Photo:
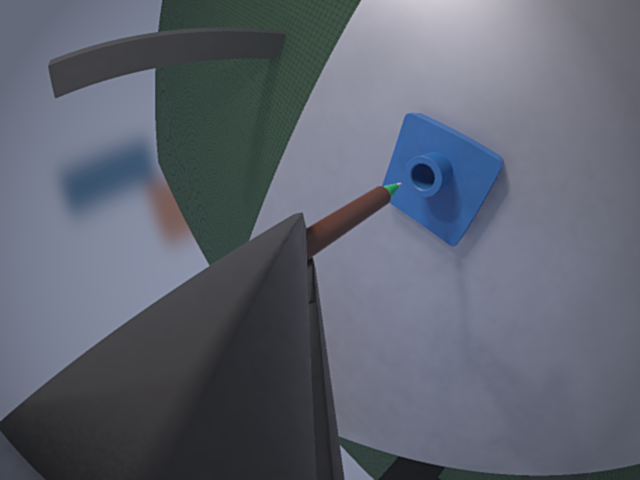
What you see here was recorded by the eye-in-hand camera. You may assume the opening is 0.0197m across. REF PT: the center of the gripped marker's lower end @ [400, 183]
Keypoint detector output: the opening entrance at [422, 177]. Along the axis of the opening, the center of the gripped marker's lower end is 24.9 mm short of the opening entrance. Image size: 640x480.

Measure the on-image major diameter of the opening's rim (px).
27 px

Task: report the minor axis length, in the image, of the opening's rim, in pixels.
23 px

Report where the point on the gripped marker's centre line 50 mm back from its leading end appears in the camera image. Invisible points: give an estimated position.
[357, 211]

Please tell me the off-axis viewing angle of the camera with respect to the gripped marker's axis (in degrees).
34 degrees

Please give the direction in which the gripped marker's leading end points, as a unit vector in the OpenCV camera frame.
[0.70, -0.48, 0.53]

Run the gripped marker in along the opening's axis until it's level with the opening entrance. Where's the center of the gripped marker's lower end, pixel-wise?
[416, 176]

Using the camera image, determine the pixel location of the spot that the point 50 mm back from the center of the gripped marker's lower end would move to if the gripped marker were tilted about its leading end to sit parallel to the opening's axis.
[356, 204]

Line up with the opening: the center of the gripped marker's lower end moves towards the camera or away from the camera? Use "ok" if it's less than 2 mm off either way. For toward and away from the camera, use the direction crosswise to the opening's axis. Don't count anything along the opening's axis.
towards

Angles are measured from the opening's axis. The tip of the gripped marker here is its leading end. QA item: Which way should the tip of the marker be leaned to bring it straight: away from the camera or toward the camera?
The tip should be leaned 2° away from the camera.

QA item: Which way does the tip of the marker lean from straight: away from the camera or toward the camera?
The tip leans 2° toward the camera.

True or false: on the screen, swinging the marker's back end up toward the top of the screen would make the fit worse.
False

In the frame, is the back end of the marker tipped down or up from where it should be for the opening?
down
